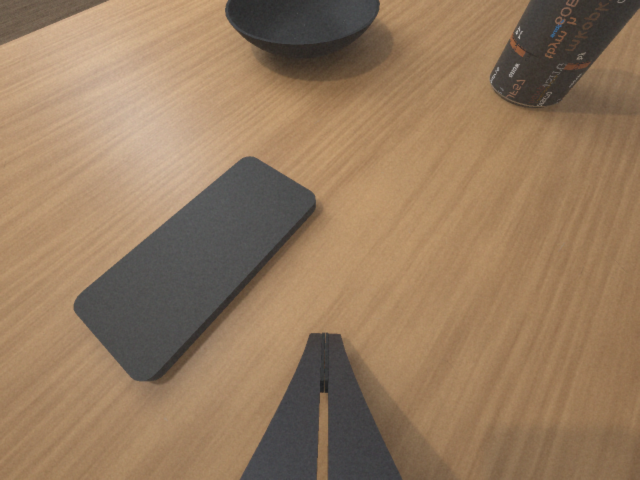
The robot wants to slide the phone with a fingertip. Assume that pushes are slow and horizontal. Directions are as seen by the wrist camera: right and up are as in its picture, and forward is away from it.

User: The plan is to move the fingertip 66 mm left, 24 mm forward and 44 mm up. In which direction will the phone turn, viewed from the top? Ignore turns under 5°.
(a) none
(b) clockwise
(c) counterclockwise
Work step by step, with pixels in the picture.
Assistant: The push goes from (325, 337) to (220, 255).
In the picture, it goes mostly left.
The center of mass is at (209, 248).
The push's line passes through the center of mass.
Pushing left, through the center of mass, slides it with almost no turn.
Answer: a
